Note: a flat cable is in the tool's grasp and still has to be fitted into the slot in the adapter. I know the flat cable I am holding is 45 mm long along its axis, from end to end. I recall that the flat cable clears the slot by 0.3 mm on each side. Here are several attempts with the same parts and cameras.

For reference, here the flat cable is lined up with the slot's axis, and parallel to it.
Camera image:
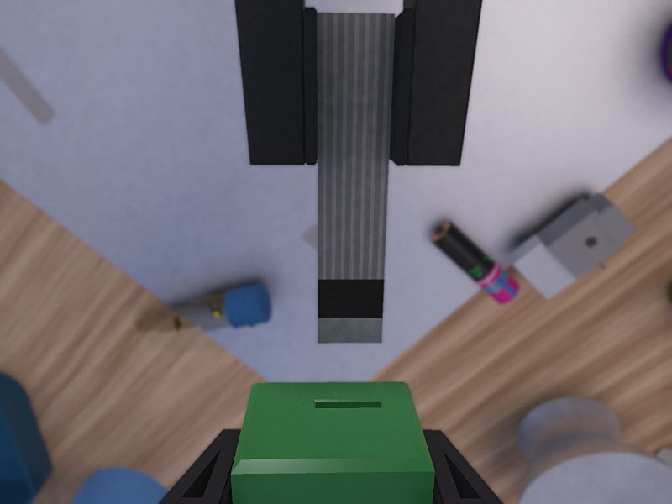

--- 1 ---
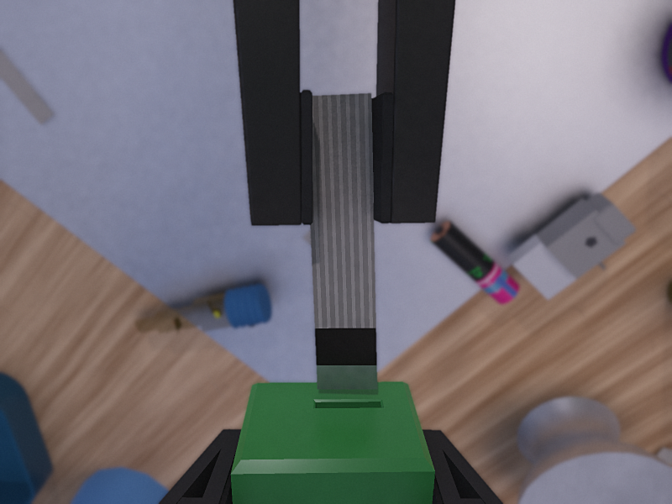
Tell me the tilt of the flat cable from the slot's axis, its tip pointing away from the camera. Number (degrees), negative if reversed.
-6.6

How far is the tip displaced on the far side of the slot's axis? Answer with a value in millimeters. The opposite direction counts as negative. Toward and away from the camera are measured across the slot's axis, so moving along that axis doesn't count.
2

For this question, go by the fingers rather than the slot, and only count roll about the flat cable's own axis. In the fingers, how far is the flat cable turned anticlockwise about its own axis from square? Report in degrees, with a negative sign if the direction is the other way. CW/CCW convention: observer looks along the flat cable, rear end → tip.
-14.8

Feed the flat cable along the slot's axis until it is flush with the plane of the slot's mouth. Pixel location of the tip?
[347, 395]

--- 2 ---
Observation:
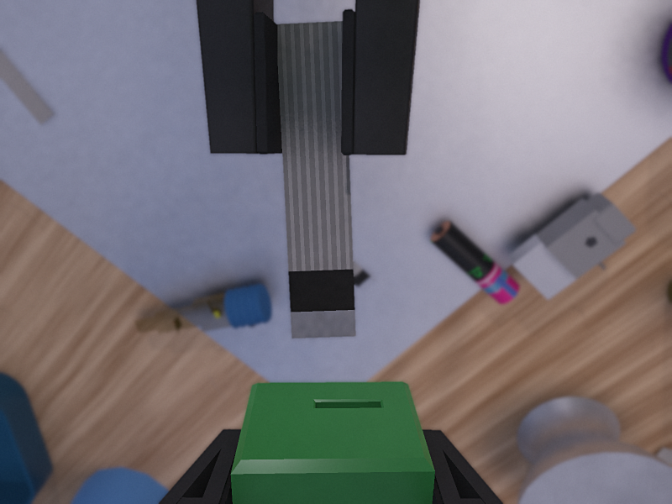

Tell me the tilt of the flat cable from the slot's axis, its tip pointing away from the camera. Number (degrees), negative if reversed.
-10.9

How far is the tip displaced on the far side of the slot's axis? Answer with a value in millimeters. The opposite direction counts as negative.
0

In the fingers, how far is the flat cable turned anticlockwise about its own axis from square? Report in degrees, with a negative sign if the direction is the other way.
8.4

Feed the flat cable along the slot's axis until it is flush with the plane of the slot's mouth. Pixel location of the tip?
[323, 403]

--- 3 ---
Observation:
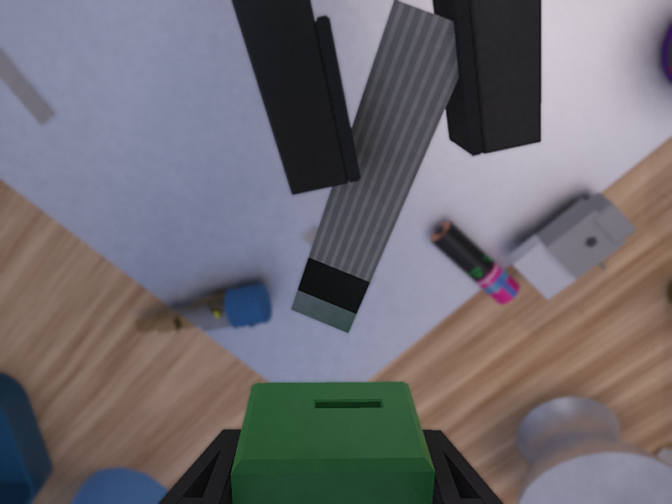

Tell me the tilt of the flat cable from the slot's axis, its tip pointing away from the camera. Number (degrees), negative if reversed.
16.4

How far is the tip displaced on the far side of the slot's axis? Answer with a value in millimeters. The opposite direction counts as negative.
3

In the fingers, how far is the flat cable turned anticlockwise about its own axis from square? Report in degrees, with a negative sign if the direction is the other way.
-19.5

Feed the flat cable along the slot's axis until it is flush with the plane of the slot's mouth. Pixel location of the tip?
[320, 392]

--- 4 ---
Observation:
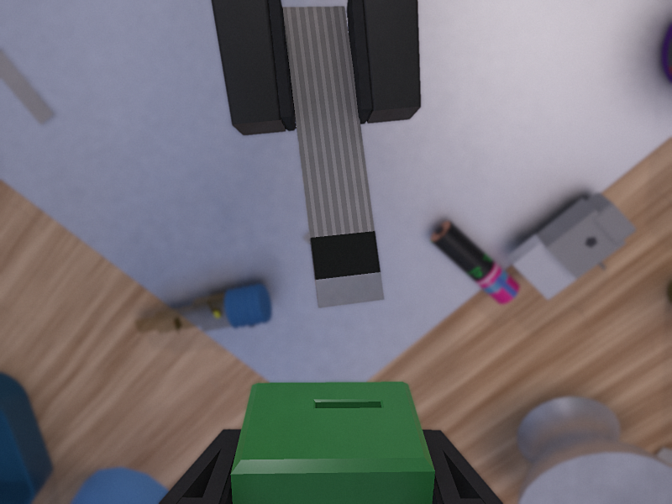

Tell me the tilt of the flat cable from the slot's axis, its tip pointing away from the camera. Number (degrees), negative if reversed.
-22.1

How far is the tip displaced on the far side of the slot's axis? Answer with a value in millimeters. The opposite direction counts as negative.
-1

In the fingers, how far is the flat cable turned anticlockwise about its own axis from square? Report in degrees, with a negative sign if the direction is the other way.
10.1

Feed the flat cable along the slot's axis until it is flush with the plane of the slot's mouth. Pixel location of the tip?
[349, 409]

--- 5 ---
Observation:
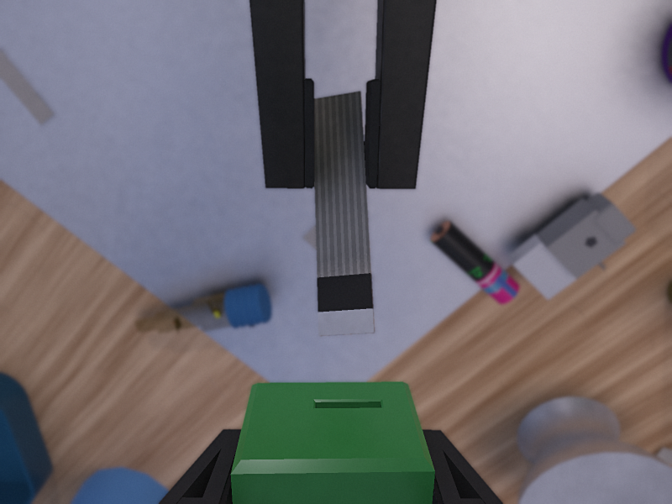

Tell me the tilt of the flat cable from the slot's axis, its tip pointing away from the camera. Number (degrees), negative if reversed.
-30.8

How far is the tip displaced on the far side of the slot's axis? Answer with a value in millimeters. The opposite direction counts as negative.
9

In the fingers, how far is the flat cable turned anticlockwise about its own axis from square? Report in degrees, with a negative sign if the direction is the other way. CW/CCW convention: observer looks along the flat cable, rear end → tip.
-15.8

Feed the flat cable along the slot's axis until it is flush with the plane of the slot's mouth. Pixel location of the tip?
[345, 373]

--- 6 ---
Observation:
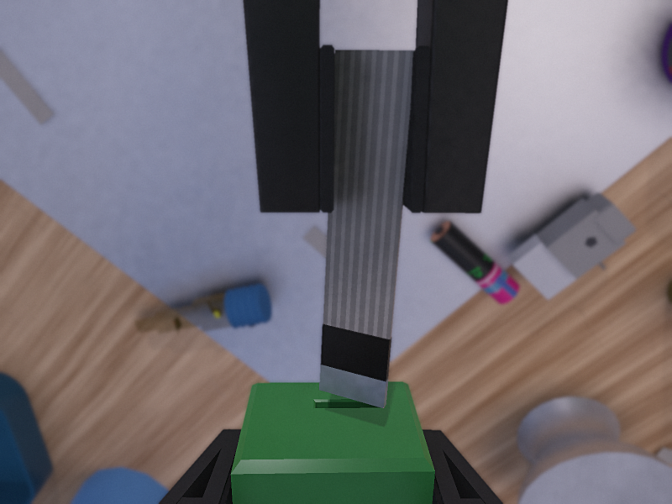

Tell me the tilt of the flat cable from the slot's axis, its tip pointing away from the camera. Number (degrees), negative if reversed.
-0.9

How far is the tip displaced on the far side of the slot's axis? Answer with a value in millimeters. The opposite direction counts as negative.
-7

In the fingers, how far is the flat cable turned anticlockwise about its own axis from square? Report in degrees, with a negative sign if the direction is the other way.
-25.4

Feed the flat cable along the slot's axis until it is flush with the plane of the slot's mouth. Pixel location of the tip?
[351, 433]

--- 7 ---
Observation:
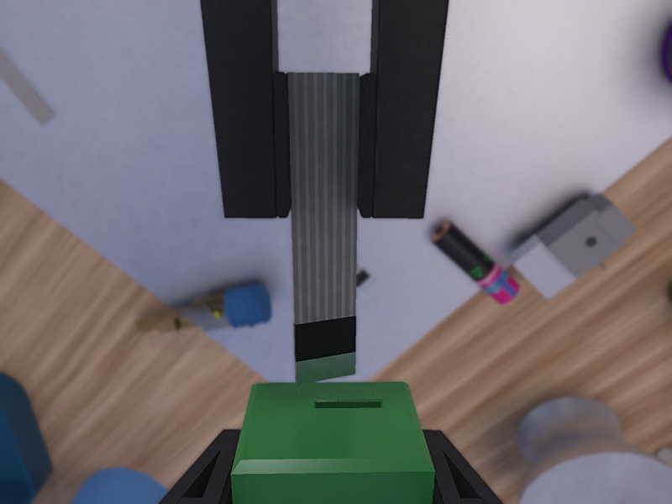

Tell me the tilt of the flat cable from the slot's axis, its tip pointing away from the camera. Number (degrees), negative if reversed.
0.8

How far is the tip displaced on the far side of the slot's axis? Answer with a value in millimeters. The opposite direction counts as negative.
1

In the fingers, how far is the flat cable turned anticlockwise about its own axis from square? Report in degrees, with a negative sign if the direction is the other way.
17.0

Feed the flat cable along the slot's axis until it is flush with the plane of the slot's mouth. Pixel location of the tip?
[325, 399]
